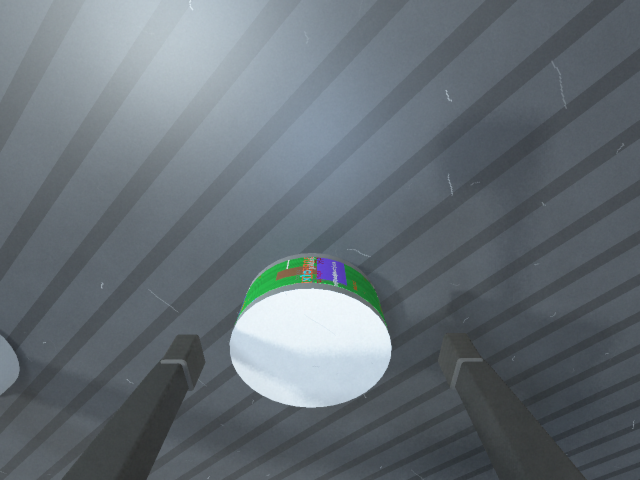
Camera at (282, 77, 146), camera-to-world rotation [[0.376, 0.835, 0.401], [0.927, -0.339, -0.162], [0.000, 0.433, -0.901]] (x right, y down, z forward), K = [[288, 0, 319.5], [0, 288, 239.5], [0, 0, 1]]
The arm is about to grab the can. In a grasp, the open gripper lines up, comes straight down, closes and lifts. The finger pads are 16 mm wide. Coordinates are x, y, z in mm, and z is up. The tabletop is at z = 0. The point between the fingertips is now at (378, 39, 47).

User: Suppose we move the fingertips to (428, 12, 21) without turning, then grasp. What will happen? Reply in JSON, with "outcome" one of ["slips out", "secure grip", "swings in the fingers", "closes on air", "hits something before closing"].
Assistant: {"outcome": "slips out"}

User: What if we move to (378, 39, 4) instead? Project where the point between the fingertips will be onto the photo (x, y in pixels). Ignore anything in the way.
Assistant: (321, 292)

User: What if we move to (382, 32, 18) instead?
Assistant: (313, 316)

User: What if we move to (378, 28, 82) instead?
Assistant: (294, 431)

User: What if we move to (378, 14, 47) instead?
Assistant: (273, 362)

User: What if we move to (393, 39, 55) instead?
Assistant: (333, 382)

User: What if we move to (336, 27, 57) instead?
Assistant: (252, 303)

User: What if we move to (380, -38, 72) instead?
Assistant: (159, 446)

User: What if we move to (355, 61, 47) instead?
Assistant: (351, 296)
